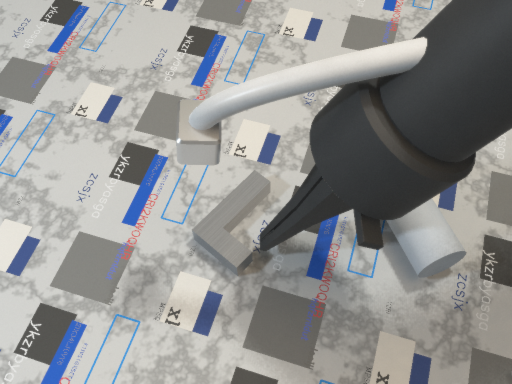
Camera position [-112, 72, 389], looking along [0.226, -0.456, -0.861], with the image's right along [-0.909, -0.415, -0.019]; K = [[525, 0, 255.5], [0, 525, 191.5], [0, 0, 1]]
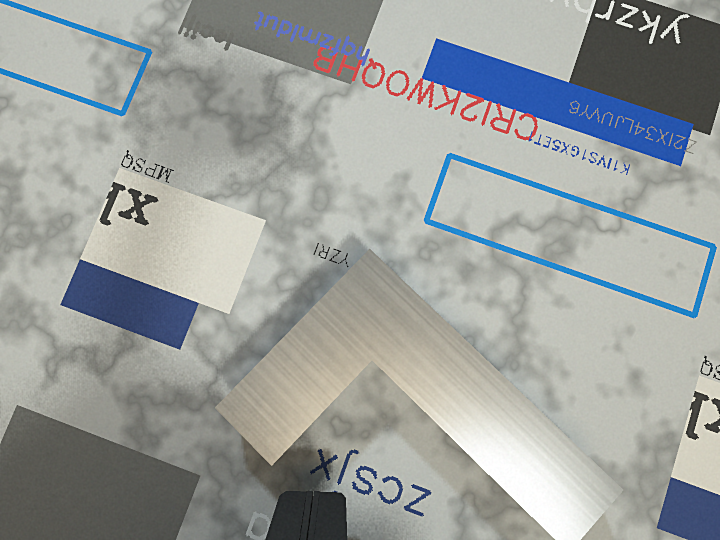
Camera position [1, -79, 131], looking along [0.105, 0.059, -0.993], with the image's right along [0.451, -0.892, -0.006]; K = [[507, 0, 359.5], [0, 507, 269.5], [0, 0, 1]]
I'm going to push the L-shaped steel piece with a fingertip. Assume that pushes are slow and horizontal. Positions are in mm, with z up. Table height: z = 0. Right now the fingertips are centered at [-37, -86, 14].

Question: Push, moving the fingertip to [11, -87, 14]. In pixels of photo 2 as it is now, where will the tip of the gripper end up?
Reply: [414, 306]

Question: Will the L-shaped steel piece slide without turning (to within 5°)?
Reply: No
